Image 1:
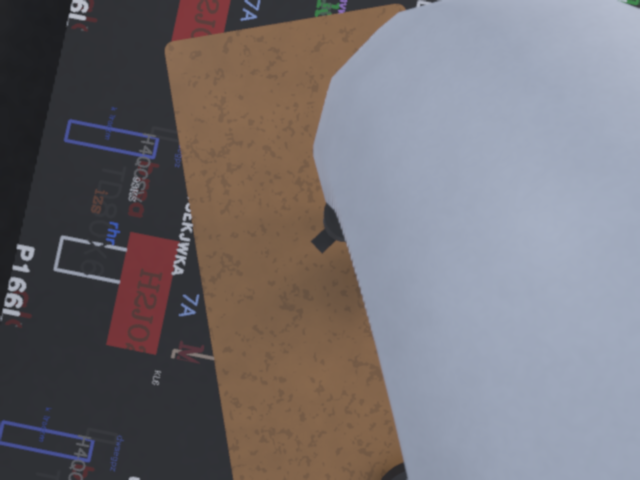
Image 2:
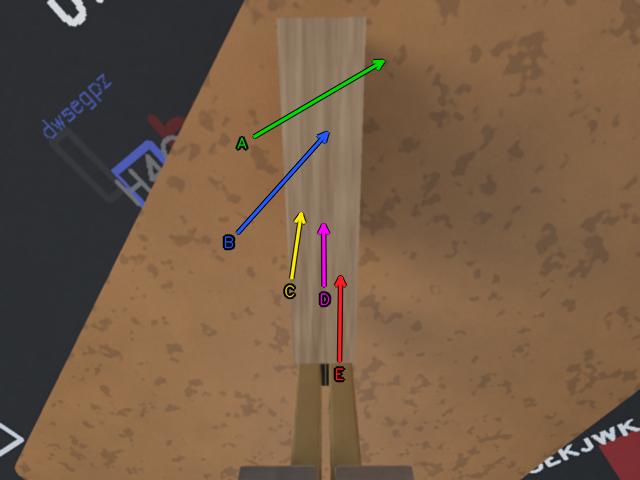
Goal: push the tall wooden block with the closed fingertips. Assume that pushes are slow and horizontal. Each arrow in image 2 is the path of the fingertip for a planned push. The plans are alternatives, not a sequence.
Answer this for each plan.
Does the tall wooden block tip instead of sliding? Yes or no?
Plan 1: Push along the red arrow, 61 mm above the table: No
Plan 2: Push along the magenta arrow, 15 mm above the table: No
